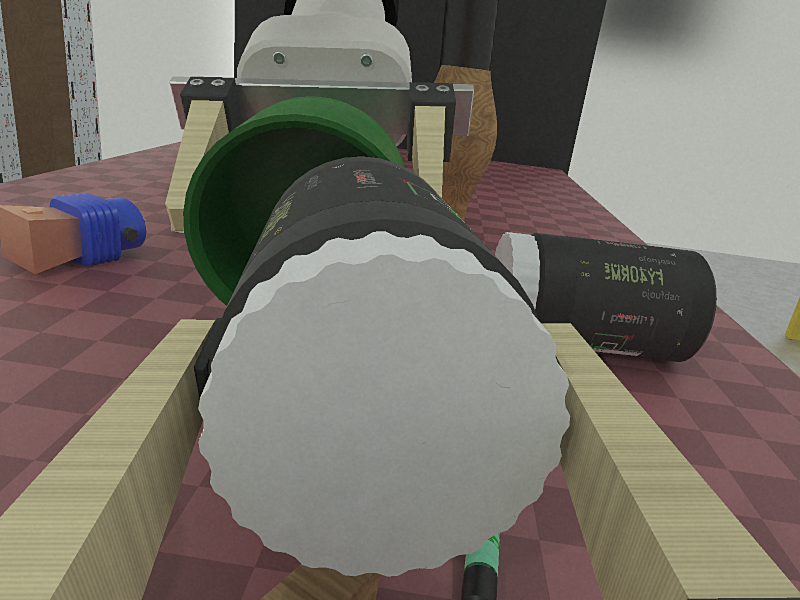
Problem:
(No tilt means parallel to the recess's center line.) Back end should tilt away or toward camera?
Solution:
away

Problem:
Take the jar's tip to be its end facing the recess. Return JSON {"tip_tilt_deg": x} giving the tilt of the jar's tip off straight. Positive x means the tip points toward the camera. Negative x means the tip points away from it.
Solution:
{"tip_tilt_deg": -5}

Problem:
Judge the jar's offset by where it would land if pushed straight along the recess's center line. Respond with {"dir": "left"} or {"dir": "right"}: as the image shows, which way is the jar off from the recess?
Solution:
{"dir": "right"}

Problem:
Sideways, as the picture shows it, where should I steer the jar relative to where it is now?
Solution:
Further left

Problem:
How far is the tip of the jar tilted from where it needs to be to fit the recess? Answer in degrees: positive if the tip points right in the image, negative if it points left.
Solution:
-3°

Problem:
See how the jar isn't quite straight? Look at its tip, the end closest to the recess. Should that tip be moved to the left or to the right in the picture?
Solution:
Right

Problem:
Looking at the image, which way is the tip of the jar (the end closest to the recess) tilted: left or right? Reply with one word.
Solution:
left
